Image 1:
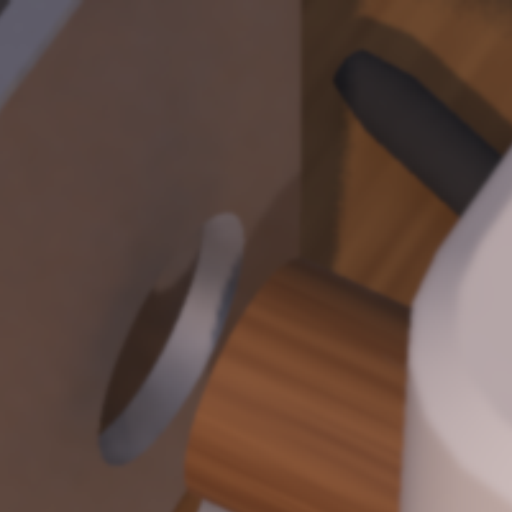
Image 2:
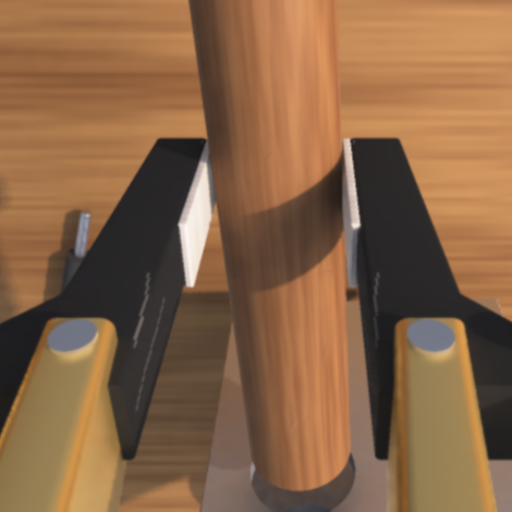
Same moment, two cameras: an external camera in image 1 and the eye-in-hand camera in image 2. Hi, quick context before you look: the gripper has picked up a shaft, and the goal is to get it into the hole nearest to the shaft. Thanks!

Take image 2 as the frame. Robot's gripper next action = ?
It's lined up and straight, so slide it straight in.
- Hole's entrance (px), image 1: (172, 341)
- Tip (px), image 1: (248, 377)
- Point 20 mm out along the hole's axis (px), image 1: (380, 445)
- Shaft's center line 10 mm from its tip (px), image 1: (354, 427)
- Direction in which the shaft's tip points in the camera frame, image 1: [-0.86, -0.44, 0.26]
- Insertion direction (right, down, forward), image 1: [-0.85, -0.46, 0.27]
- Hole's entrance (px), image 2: (302, 469)
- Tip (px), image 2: (300, 446)
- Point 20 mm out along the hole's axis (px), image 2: (299, 404)
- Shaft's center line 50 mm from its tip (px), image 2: (284, 255)
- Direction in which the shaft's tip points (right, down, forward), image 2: [0.05, 0.88, 0.47]
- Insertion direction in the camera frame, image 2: [0.02, 0.88, 0.47]
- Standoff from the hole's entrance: 7.3 mm
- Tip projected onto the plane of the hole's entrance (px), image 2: (301, 468)
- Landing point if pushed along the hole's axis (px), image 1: (174, 340)
